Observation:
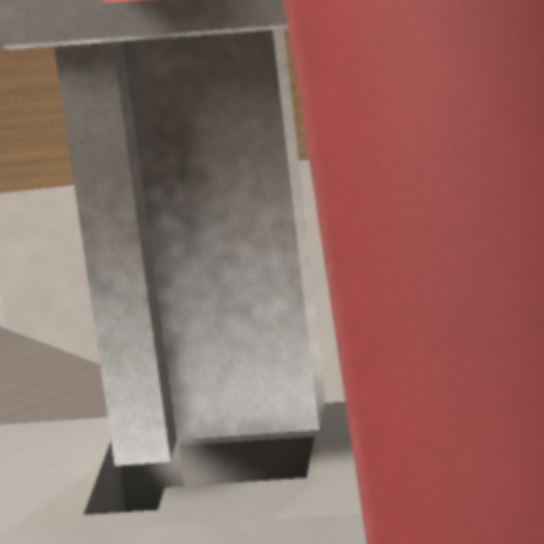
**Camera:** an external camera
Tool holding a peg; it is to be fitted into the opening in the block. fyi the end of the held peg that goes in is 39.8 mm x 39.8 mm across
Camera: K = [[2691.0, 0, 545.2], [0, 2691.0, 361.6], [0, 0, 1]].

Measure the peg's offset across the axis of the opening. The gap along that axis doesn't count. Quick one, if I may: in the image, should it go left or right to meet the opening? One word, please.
left
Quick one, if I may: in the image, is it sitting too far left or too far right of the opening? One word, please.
right
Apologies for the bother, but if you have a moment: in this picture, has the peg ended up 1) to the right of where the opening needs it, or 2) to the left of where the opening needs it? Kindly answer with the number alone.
1
